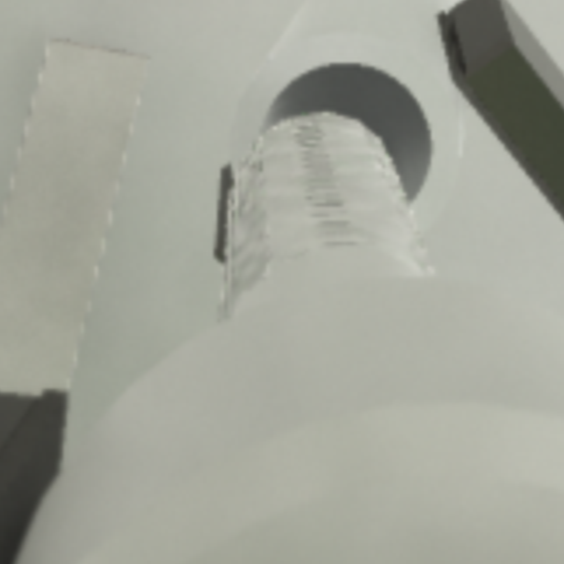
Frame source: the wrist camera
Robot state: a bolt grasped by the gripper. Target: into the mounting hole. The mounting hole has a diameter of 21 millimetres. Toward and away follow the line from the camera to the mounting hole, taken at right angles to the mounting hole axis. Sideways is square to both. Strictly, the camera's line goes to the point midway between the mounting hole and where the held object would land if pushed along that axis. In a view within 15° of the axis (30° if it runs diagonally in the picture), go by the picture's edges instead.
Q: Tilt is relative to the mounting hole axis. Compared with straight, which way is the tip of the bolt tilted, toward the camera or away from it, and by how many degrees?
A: Away from the camera, 9°
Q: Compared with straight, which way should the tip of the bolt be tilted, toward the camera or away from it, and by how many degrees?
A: Toward the camera, 9°
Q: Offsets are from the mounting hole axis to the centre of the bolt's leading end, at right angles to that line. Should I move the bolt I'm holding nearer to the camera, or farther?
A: I should move it nearer.
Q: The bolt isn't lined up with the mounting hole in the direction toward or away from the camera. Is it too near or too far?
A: Too far
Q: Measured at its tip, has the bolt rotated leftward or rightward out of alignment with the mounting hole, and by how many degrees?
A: Leftward, 7°
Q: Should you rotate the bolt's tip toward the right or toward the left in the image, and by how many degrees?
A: Toward the right, 7°
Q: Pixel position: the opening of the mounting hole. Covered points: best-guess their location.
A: (345, 148)
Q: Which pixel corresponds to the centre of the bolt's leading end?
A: (314, 193)
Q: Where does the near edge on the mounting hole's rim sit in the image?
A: (376, 68)
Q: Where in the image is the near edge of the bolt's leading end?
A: (341, 120)
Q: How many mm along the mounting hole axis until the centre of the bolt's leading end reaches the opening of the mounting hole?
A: 3.3 mm
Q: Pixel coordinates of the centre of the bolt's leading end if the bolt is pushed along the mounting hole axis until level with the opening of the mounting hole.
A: (318, 184)
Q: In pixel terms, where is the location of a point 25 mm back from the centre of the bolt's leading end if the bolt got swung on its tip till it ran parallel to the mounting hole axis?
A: (280, 280)
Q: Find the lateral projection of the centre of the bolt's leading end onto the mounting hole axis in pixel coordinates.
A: (342, 156)
